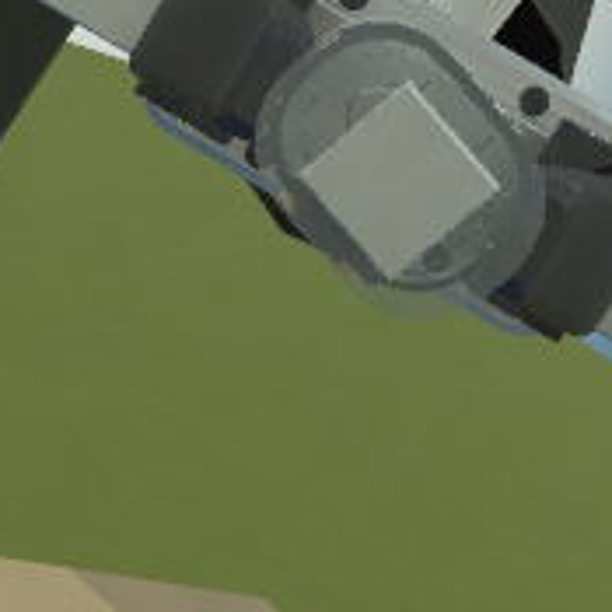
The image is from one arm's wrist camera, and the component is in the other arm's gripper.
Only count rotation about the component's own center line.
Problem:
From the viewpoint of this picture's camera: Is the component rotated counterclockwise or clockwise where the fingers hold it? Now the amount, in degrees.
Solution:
clockwise, 18°

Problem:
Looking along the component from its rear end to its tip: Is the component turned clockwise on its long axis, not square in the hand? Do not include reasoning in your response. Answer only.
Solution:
no

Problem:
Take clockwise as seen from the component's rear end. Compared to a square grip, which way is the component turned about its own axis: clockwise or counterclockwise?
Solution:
counterclockwise

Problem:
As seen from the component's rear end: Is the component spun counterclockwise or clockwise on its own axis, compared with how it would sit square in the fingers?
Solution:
counterclockwise
